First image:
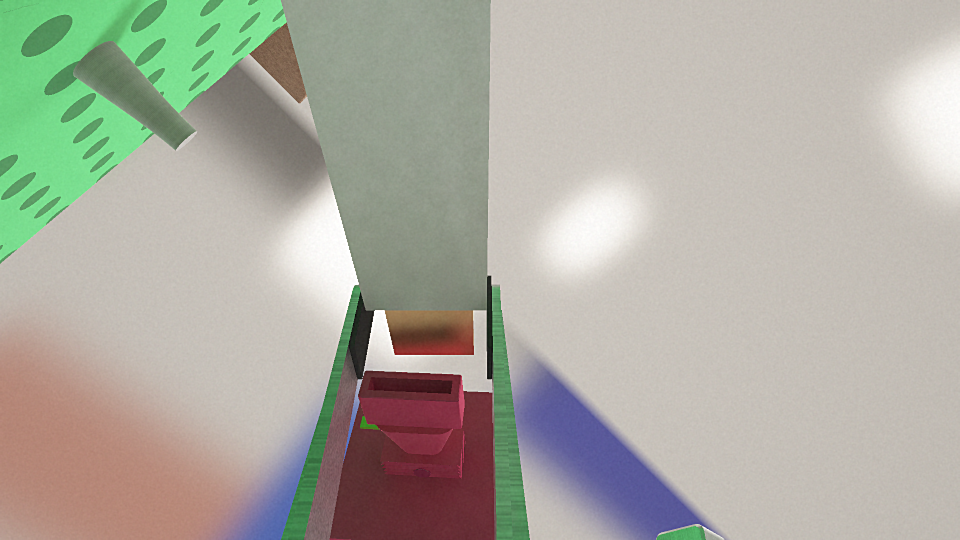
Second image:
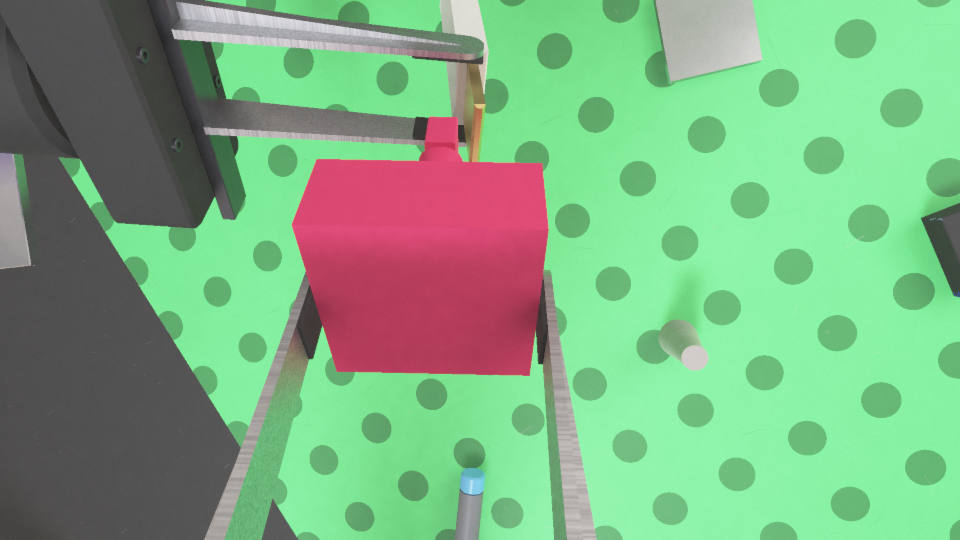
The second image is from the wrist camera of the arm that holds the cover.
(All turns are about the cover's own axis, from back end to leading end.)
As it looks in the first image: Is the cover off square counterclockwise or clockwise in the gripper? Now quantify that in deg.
0°
